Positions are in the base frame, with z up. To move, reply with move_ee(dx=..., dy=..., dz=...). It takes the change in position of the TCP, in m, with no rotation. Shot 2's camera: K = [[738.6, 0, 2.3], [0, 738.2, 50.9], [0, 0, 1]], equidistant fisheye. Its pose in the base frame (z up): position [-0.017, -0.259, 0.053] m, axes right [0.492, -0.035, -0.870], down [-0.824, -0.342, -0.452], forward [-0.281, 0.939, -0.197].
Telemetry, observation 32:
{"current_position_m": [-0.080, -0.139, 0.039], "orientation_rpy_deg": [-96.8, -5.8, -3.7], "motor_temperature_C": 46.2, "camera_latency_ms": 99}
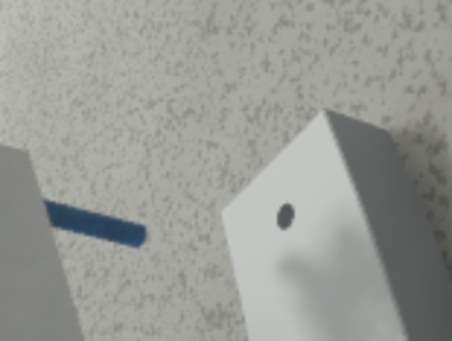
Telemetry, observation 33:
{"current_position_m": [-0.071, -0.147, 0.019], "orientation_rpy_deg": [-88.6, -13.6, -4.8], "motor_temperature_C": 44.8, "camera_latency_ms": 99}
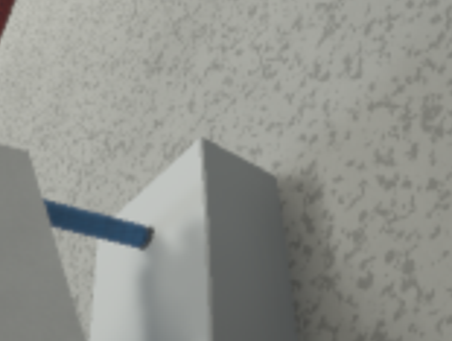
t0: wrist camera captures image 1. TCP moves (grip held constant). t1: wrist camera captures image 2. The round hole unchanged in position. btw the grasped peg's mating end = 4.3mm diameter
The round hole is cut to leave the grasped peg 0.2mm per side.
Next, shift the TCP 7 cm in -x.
move_ee(dx=-0.070, dy=0.000, dz=0.000)

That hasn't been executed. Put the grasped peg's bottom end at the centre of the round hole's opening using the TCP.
move_ee(dx=0.000, dy=0.000, dz=0.000)

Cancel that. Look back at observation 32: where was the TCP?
[-0.080, -0.139, 0.039]
